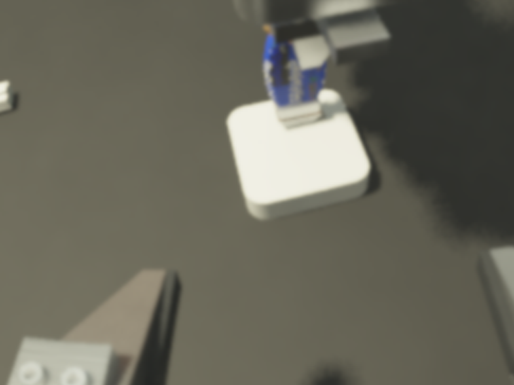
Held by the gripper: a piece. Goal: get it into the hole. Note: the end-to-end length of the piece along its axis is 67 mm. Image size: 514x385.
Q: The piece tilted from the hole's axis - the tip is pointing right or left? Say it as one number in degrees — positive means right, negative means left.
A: -2

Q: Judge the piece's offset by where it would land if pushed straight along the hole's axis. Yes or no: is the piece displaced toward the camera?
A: Yes

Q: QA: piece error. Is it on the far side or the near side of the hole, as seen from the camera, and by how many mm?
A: Near side, 2 mm

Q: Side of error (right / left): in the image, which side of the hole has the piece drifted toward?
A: Left

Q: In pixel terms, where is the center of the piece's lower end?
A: [296, 117]

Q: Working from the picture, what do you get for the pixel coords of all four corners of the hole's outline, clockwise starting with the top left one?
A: [279, 109], [319, 100], [327, 119], [285, 128]

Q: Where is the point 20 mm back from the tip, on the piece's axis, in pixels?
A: [296, 82]

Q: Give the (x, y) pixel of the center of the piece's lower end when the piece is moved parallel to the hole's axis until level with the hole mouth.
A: [297, 117]

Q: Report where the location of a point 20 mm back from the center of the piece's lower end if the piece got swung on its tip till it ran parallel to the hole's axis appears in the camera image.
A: [294, 82]
